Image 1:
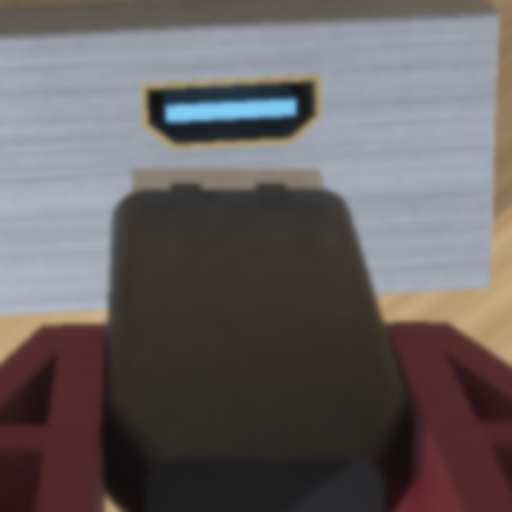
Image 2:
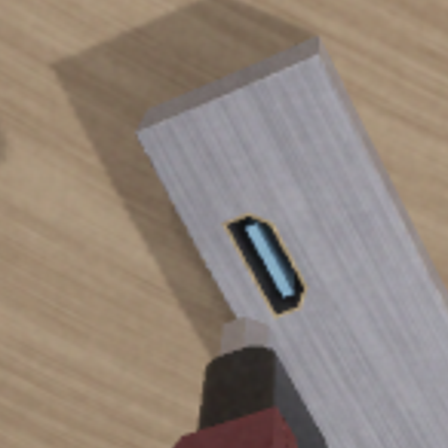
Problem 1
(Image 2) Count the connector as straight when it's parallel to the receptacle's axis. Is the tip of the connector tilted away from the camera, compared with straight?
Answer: No
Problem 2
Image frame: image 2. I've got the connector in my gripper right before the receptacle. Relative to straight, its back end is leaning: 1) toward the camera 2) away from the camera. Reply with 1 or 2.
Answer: 2
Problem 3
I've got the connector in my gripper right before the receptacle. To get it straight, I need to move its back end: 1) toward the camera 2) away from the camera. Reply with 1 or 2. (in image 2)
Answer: 1
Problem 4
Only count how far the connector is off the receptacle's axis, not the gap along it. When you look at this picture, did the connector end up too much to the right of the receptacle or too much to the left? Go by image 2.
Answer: right
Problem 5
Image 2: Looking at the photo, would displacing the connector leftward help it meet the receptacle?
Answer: Yes
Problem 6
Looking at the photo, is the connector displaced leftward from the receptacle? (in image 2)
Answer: No
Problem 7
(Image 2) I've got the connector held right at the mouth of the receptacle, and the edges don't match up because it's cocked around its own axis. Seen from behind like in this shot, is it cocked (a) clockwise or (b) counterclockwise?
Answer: a
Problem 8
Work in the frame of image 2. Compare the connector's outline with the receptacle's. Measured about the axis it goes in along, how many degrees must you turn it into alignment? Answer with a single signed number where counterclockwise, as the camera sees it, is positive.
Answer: +2 degrees
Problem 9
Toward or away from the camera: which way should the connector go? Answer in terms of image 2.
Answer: Toward the camera
